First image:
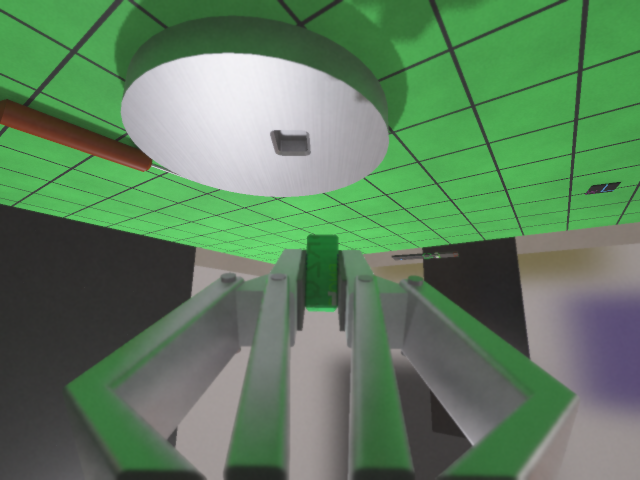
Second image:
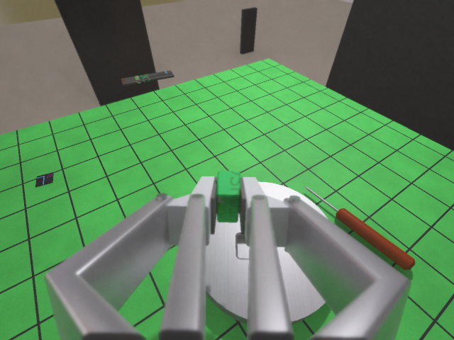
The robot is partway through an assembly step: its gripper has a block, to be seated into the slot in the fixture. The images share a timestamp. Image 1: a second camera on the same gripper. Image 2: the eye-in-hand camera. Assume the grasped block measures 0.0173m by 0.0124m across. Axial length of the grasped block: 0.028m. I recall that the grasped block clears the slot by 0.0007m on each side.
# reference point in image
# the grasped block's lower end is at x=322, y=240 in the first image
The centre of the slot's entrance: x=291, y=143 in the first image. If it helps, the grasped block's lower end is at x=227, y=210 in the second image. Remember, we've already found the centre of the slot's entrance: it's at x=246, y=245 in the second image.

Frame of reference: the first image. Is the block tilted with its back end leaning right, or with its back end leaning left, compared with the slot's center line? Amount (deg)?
0.8° left

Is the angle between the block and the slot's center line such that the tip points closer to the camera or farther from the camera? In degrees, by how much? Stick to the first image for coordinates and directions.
3.1° farther

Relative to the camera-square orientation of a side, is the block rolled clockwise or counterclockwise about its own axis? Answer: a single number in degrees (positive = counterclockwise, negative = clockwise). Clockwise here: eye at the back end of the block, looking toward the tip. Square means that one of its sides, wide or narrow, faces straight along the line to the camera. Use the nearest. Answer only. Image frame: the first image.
0.1
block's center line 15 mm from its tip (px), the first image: x=321, y=275
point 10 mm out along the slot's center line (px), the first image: x=290, y=164
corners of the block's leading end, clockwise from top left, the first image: x=309, y=234, x=336, y=234, x=334, y=245, x=310, y=245
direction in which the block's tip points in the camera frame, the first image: [0.03, -0.96, 0.28]
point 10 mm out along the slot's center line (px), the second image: x=247, y=239
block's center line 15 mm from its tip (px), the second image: x=228, y=196
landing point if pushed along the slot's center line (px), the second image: x=227, y=243
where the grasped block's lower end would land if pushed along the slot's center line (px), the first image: x=324, y=146

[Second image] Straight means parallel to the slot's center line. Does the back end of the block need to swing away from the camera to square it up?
Yes
